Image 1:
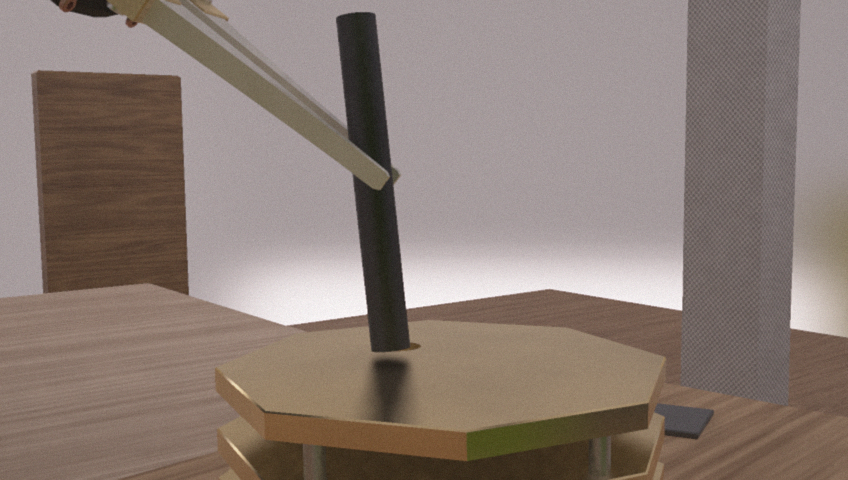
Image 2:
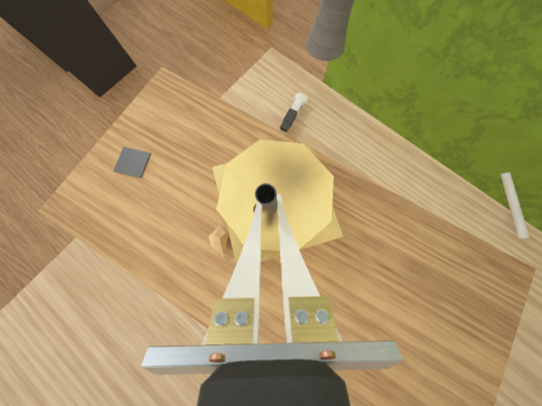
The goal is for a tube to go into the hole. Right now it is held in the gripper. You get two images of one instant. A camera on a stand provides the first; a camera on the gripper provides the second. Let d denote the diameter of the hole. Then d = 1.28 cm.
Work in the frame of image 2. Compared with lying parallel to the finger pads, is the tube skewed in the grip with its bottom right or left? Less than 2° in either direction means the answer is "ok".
Right

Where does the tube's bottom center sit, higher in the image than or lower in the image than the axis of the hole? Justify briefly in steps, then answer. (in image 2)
Bottom at (272, 207), hole at (259, 209)
Gap along the axis ≈ 1.9 mm
Pushed straight in, it lands at (272, 208)
Its miss has a component of 0.9 px up in the image
Scale that way ≈ 1.02 px/mm
Offset = 0.9 / 1.02 = 0.9 mm
Answer: Higher

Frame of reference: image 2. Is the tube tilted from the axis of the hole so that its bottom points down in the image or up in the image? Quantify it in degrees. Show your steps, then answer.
Bottom at (272, 207)
50 mm back along its center line: (269, 202)
If it were straight, that would be at (272, 195)
The difference has a component of 7.3 px down in the image
At about 1.38 px/mm, that's 7.3 / 1.38 = 5.3 mm
Its top leans asin(5.3 / 50) = 6° that way, so its bottom points up in the image
Answer: 6° up

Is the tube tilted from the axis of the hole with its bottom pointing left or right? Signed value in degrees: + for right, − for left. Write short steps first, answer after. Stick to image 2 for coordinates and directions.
Bottom at (272, 207)
50 mm back along its center line: (269, 202)
If it were straight, that would be at (272, 195)
The difference has a component of 3.0 px left
At about 1.42 px/mm, that's 3.0 / 1.42 = 2.1 mm
Its top leans asin(2.1 / 50) = 2° that way, so its bottom points right
Answer: 2

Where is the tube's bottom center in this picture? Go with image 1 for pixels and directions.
(390, 348)

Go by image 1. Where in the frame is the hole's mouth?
(398, 346)

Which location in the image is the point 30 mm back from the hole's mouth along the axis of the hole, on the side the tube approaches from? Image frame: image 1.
(397, 242)

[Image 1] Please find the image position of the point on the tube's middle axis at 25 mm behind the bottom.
(381, 258)

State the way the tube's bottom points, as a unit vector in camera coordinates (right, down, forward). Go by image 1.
[0.10, 0.99, 0.04]

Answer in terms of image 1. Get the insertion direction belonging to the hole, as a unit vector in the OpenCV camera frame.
[0.01, 0.99, 0.11]

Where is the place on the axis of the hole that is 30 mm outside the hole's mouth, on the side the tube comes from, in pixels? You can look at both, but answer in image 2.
(257, 202)

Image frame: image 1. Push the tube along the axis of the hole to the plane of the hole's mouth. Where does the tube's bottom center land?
(390, 355)
